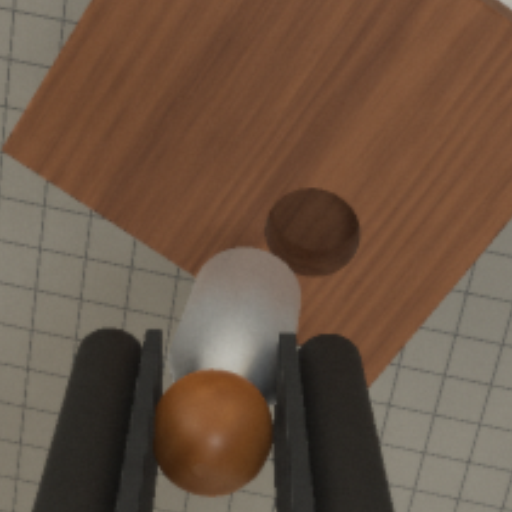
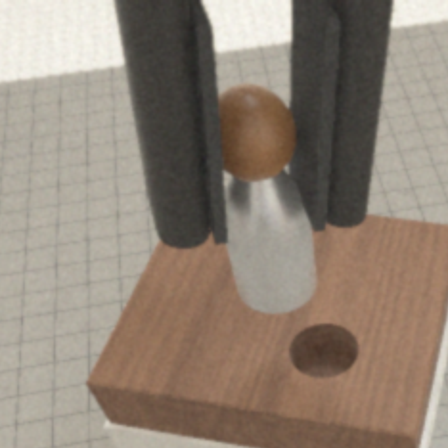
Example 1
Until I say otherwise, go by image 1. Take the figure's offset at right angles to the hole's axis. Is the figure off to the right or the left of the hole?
It's off to the left.
